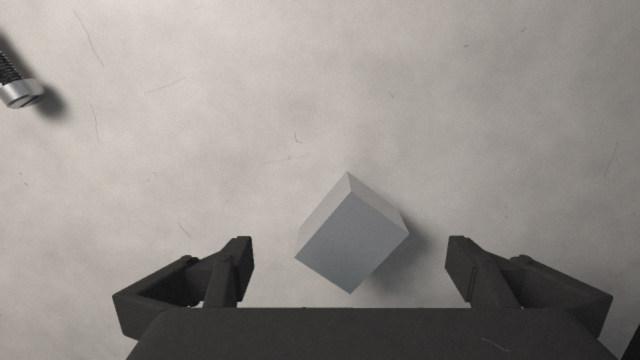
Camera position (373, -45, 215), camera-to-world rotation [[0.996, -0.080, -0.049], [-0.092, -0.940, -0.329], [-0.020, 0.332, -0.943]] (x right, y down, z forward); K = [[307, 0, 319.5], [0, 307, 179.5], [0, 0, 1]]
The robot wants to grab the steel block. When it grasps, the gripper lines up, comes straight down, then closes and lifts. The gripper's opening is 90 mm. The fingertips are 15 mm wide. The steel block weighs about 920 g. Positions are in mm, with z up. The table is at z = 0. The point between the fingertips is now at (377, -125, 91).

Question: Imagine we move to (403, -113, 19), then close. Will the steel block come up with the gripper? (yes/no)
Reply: no

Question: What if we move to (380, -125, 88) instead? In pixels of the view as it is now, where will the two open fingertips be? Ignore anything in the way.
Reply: (260, 248) and (449, 247)

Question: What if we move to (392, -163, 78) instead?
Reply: (297, 297) and (463, 297)

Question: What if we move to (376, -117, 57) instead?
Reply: (262, 206) and (422, 205)

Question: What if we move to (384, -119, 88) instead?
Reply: (268, 235) and (460, 234)

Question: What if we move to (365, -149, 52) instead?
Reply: (255, 252) and (402, 252)

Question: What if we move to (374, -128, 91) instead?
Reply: (248, 257) and (440, 257)

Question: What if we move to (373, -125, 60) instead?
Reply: (258, 222) and (418, 222)

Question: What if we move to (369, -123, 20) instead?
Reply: (264, 192) and (396, 191)
